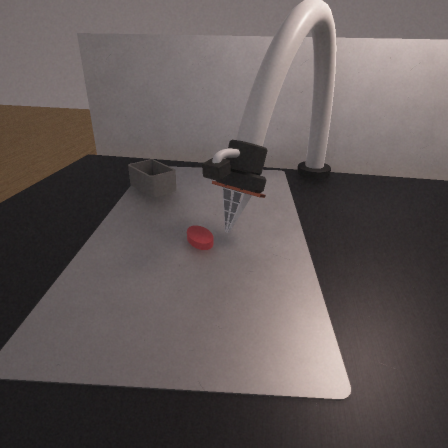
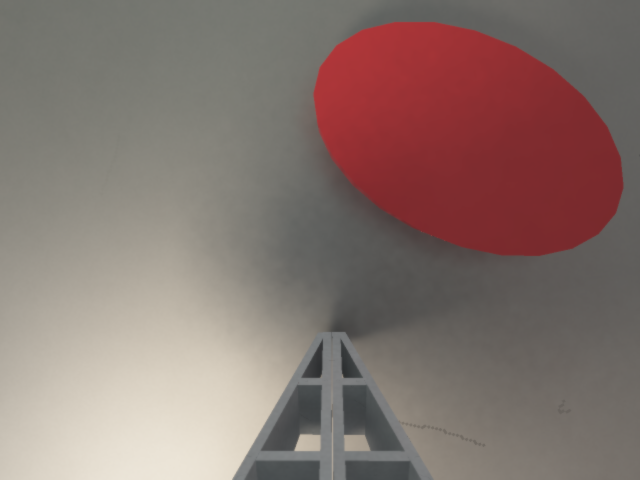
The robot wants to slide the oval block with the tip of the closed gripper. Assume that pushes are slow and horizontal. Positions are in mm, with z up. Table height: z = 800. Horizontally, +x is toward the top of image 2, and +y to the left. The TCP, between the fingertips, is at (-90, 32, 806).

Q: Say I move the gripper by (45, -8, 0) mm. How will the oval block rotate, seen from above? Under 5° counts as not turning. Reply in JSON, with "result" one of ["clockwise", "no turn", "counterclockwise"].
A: {"result": "clockwise"}
